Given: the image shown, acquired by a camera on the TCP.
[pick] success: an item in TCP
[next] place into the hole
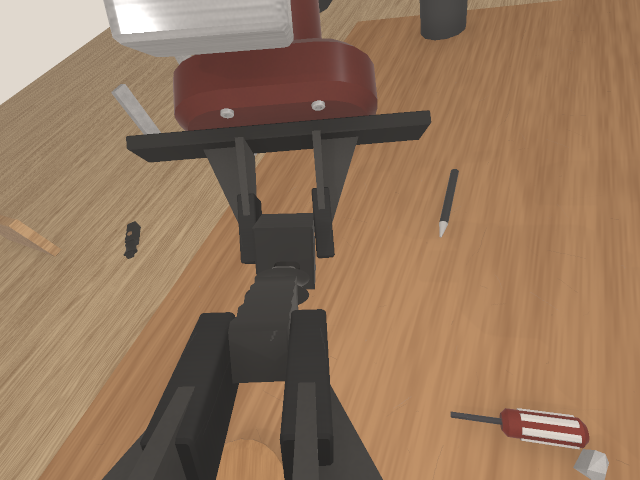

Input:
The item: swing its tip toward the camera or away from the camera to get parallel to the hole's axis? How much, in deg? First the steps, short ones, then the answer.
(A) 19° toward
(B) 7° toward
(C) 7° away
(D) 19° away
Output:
Tip at (283, 273)
50 mm back along its center line: (262, 344)
If it were straight, that would be at (258, 370)
The difference has a component of 25.4 px toward the camera
At about 4.09 px/mm, that's 25.4 / 4.09 = 6.2 mm
Its back end leans asin(6.2 / 50) = 7° that way, so its tip points away from the camera
Final answer: B
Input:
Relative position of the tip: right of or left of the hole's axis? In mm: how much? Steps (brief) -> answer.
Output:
Tip at (283, 273), hole at (287, 268)
Gap along the axis ≈ 9.3 mm
Pushed straight in, it lands at (286, 263)
Its miss has a component of 2.1 px left
Scale that way ≈ 2.68 px/mm
Offset = 2.1 / 2.68 = 0.8 mm
Final answer: left, 0.8 mm
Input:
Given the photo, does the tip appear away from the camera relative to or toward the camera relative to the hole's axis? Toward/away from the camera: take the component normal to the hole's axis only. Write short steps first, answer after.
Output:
Tip at (283, 273), hole at (287, 268)
Gap along the axis ≈ 9.3 mm
Pushed straight in, it lands at (286, 263)
Its miss has a component of 5.2 px toward the camera
Scale that way ≈ 2.47 px/mm
Offset = 5.2 / 2.47 = 2.1 mm
Final answer: toward
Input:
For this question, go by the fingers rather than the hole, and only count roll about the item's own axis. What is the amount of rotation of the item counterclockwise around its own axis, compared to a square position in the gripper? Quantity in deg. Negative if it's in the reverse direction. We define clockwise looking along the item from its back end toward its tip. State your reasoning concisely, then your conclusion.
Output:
Across its tip, its midline runs from (271, 273) to (296, 272)
Square in the fingers, that would run from (271, 273) to (296, 272)
So it's rolled about 0°
Final answer: 0
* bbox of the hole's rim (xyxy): [273, 261, 300, 276]
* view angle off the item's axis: 17°
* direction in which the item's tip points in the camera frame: [-0.02, -0.19, 0.98]
